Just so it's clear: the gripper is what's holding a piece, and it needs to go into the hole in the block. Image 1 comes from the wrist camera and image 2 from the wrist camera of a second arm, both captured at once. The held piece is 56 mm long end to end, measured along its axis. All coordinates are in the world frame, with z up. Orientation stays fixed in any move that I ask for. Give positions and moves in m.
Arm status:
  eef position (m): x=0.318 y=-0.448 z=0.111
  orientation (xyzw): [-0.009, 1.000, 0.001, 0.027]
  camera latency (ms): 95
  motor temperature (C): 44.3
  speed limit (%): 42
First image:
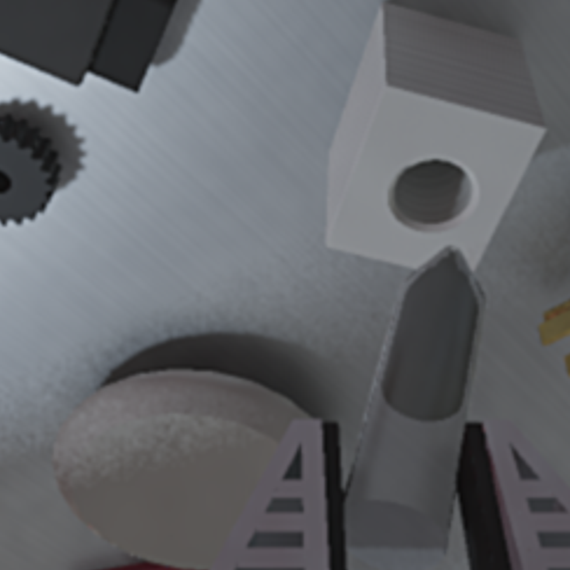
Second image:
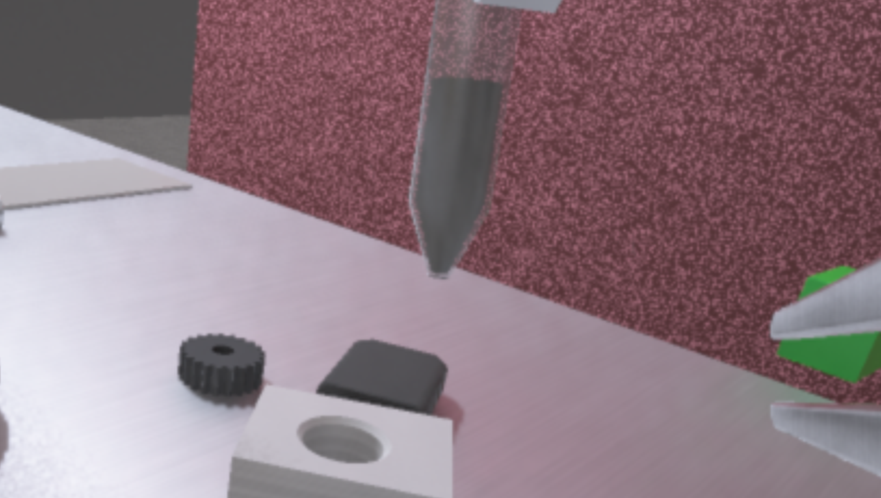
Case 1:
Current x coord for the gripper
0.318 m
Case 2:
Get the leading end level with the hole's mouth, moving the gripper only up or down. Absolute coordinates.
x=0.318 y=-0.448 z=0.079
